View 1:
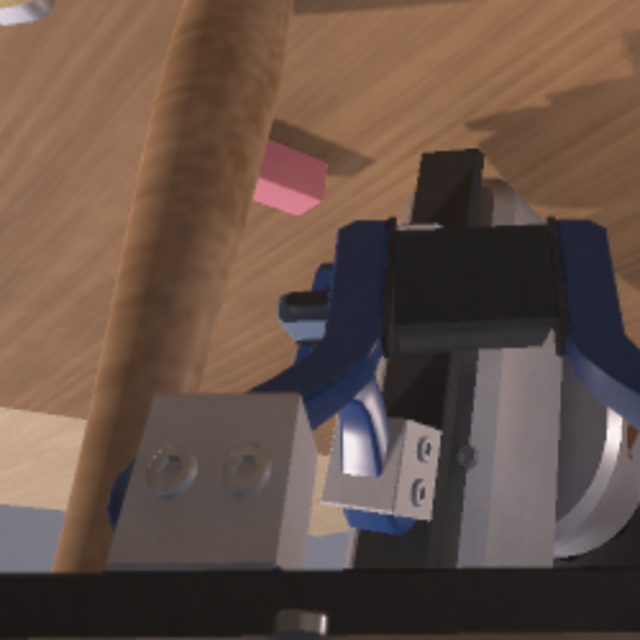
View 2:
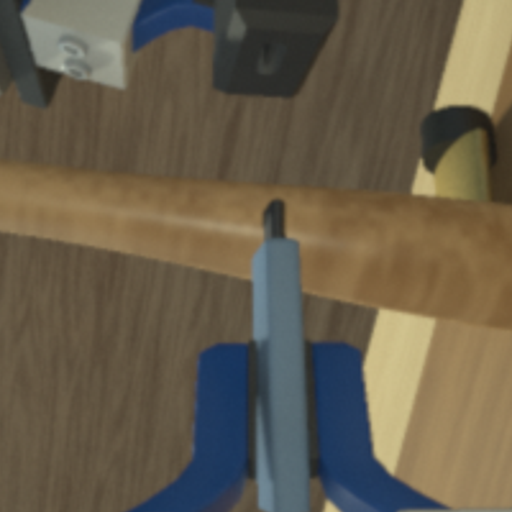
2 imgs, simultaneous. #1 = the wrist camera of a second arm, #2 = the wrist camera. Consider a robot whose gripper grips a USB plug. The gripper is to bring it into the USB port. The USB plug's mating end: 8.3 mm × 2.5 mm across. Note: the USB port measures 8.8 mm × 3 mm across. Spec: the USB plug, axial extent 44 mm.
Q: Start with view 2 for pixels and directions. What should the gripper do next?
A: Move the USB plug 30.7 mm toward the viewer. Then guide it straight in.
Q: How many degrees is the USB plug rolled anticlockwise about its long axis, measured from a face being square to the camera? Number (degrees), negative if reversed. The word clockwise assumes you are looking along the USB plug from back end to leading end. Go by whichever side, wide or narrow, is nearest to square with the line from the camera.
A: -12
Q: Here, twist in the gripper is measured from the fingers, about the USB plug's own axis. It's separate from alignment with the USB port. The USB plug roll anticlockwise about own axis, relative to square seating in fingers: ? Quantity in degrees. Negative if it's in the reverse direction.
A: -10
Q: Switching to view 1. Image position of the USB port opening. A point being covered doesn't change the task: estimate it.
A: (482, 311)
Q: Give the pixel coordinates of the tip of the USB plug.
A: (309, 297)
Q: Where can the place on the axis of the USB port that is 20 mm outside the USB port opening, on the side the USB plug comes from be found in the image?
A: (477, 336)
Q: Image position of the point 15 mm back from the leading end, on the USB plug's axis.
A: (320, 315)
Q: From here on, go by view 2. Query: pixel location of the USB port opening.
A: (270, 59)
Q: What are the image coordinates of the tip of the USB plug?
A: (273, 205)
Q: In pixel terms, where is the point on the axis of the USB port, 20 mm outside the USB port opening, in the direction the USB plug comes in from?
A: (273, 207)
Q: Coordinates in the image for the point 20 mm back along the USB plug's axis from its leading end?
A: (277, 332)
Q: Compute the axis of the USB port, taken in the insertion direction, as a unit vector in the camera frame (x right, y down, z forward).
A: [-0.02, -0.92, 0.38]
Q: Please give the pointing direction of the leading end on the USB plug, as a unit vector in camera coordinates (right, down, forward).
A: [-0.04, -0.93, 0.38]
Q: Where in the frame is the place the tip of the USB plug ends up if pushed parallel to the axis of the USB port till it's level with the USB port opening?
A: (272, 144)
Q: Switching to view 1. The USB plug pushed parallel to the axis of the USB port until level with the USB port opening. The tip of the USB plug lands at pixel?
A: (299, 281)
